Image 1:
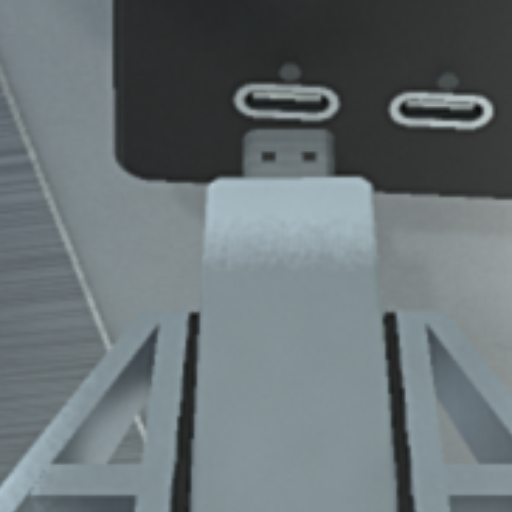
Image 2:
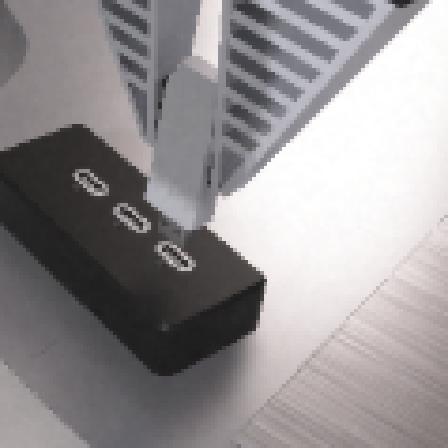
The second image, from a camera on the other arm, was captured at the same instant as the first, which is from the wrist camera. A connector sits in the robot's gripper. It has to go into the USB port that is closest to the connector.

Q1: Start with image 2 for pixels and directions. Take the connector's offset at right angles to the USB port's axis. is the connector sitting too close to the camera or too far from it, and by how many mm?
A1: too close to the camera, 1.0 mm

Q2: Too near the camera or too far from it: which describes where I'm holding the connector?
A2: Too near the camera.

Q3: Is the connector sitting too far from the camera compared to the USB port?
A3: No

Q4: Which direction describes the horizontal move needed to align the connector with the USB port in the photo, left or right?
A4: Right

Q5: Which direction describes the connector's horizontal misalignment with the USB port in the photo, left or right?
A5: Left

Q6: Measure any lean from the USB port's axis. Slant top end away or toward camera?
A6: toward

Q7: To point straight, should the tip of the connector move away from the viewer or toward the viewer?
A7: away

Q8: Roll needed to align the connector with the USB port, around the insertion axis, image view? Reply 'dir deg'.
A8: cw 4

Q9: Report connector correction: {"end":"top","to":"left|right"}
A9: {"end":"top","to":"left"}
